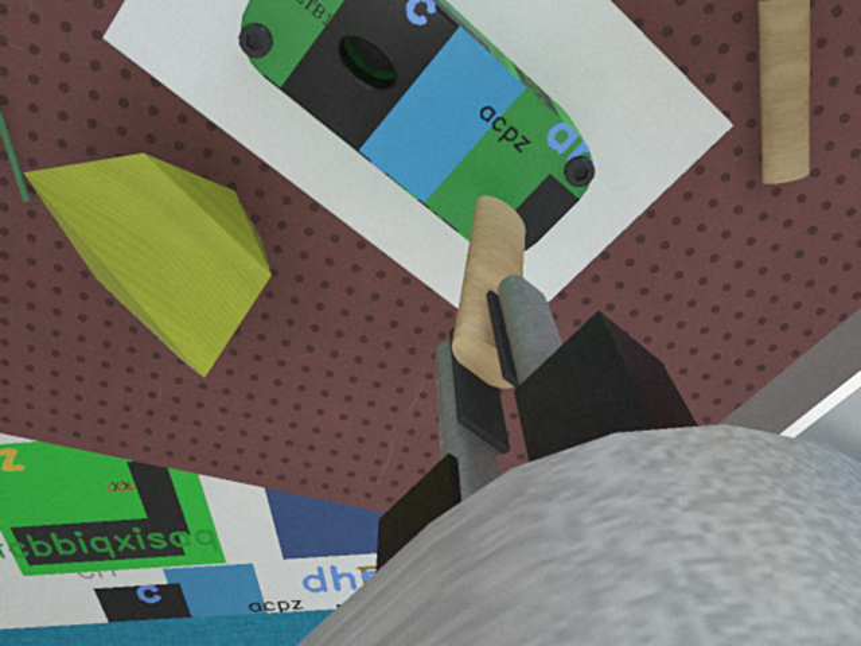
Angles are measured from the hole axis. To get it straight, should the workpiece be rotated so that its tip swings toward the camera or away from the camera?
Away from the camera
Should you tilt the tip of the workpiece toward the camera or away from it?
away
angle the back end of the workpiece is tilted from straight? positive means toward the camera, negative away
-6°
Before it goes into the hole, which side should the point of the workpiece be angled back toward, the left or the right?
It should be angled back toward the left.
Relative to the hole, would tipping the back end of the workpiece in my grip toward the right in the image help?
Yes
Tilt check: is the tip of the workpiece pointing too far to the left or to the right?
right
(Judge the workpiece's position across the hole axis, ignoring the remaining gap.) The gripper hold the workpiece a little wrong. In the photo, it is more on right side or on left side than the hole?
Right side
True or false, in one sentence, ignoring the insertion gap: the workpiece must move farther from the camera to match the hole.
False, it must not move farther from the camera.
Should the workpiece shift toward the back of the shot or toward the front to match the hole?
Toward the front
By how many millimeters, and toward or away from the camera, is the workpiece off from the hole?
30.1 mm away from the camera.
